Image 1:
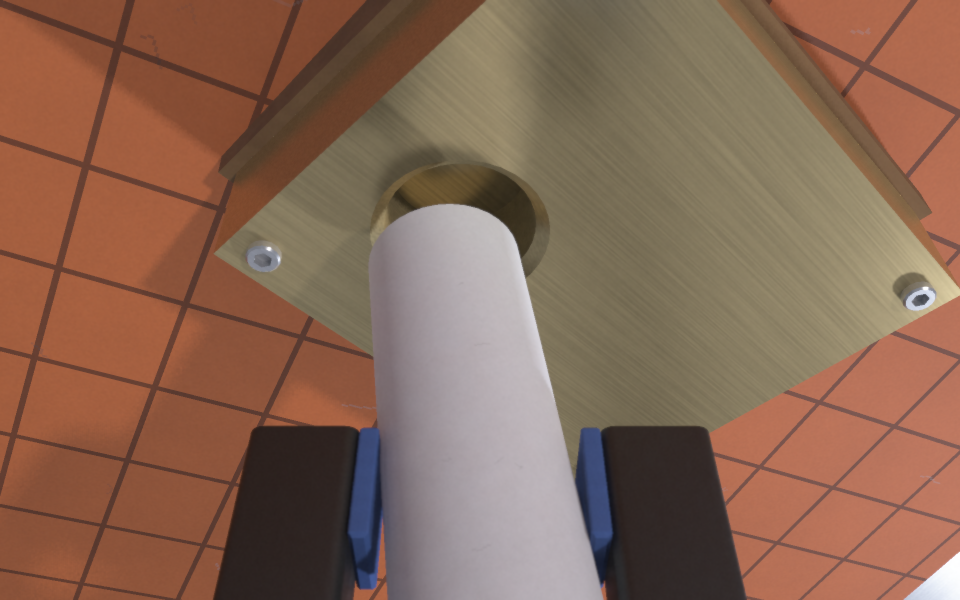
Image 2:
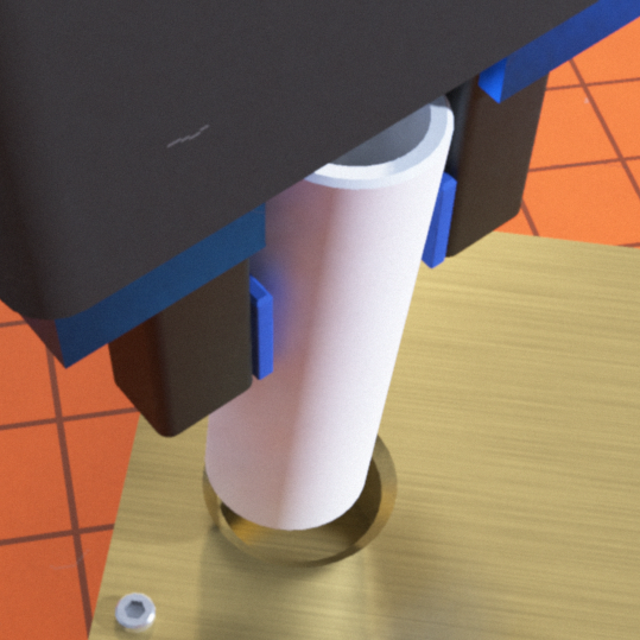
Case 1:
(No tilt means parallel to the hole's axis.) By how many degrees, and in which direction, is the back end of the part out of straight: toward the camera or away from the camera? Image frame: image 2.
4°, away from the camera
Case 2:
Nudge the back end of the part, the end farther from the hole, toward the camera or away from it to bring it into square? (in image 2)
Toward the camera
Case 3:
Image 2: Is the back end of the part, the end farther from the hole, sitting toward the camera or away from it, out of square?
Away from it
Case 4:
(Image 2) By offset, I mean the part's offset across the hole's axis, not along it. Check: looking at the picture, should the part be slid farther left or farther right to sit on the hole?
Farther right
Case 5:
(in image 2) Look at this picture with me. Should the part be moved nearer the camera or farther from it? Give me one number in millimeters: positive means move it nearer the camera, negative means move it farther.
-1.3 mm
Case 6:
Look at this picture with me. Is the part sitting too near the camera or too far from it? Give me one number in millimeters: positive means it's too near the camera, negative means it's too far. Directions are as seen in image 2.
+1.3 mm
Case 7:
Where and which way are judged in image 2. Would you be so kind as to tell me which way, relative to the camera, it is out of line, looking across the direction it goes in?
Toward the camera
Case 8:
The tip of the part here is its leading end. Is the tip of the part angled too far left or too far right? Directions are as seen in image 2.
Too far left
